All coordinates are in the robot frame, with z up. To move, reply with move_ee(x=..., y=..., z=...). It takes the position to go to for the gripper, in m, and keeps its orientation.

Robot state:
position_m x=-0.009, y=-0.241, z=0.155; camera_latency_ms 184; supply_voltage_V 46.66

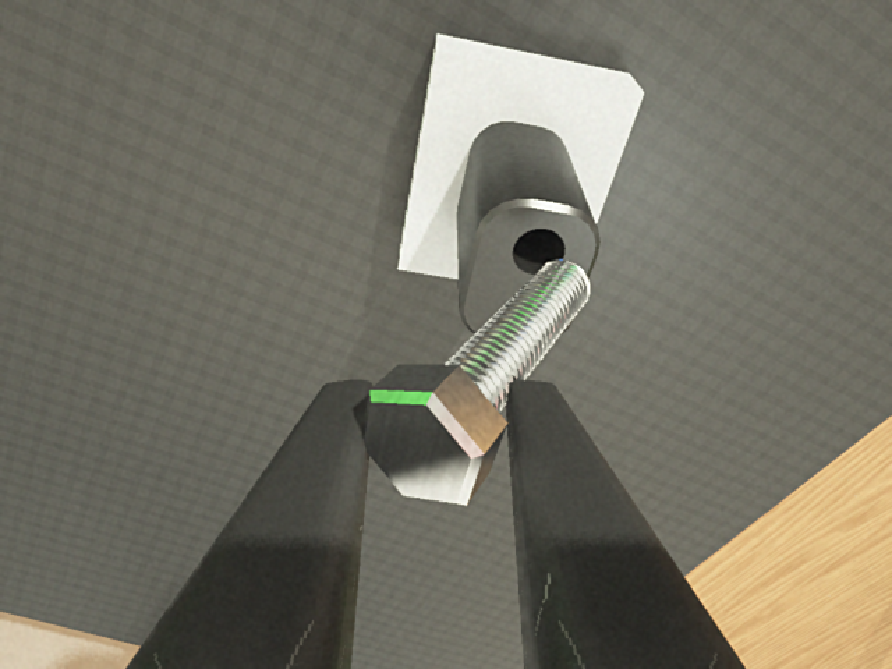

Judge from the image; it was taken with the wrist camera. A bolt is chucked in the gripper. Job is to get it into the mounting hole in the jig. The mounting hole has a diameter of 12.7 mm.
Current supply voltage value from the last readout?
46.66 V
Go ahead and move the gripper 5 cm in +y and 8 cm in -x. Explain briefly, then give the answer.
Now at x=-0.009, y=-0.241, z=0.155
Move by x=-0.080, y=0.050, z=0.000
x: -0.009 - 0.080 = -0.089
y: -0.241 + 0.050 = -0.191
z: 0.155 + 0.000 = 0.155
=> move_ee(x=-0.089, y=-0.191, z=0.155)
